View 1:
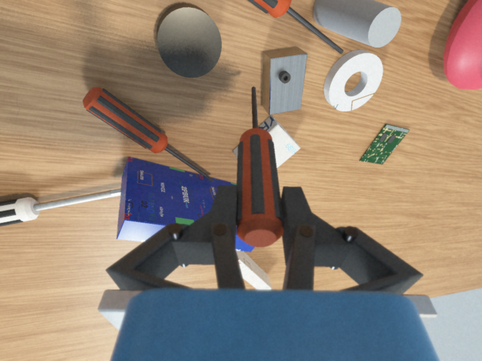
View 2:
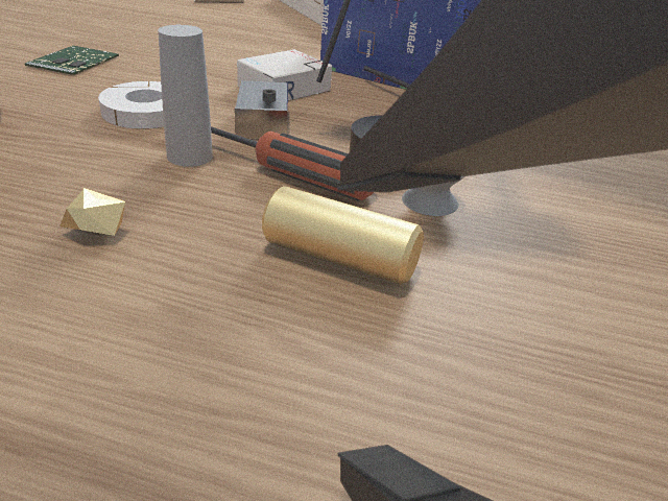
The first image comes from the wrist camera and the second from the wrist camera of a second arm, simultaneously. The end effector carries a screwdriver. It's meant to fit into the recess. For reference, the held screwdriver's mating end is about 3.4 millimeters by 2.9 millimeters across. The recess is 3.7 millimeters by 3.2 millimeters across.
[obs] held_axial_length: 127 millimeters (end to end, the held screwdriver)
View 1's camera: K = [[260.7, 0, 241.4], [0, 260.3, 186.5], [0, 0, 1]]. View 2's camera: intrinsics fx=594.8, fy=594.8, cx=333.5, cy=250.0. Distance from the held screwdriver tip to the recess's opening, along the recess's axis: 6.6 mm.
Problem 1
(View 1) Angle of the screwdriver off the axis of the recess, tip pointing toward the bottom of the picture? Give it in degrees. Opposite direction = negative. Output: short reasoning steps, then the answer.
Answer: Tip at (253, 88)
50 mm back along its center line: (255, 126)
If it were straight, that would be at (279, 122)
The difference has a component of 3.1 px toward the bottom of the picture
At about 1.53 px/mm, that's 3.1 / 1.53 = 2.0 mm
Its tail end leans asin(2.0 / 50) = 2° that way, so its tip points toward the top of the picture
So: -2
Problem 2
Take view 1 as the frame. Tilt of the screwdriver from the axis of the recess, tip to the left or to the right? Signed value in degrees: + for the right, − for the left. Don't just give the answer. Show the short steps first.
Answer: Tip at (253, 88)
50 mm back along its center line: (255, 126)
If it were straight, that would be at (279, 122)
The difference has a component of 22.6 px to the left
At about 1.63 px/mm, that's 22.6 / 1.63 = 13.9 mm
Its tail end leans asin(13.9 / 50) = 16° that way, so its tip points to the right
So: 16
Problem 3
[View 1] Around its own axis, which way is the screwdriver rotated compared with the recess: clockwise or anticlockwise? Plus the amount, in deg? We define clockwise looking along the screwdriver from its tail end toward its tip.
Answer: Unclear from this view: somewhere between 9 degrees clockwise and 42 degrees anticlockwise. I'd look again from closer, or from another side.
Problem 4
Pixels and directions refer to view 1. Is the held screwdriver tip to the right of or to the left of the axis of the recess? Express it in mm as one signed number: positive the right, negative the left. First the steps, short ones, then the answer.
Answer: Tip at (253, 88), recess at (285, 78)
Gap along the axis ≈ 6.6 mm
Pushed straight in, it lands at (250, 85)
Its miss has a component of 35.1 px to the left
Scale that way ≈ 1.27 px/mm
Offset = 35.1 / 1.27 = 27.6 mm
So: -27.6
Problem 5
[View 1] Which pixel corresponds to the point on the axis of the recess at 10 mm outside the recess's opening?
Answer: (291, 83)
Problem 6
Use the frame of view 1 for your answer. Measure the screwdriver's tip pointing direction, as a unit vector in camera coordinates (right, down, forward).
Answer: [0.01, -0.71, 0.70]
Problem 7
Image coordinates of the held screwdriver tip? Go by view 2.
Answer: (318, 81)
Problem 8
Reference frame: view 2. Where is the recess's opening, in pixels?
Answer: (269, 91)
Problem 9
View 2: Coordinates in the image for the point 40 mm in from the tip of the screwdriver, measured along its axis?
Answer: (343, 10)
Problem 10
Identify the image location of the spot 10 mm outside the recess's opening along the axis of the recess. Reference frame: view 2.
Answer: (269, 73)
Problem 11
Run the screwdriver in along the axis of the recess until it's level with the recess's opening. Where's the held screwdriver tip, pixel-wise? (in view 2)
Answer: (318, 93)
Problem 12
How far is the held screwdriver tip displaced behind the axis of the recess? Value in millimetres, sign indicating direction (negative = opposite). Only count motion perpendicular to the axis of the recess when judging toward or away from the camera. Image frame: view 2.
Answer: 1.2
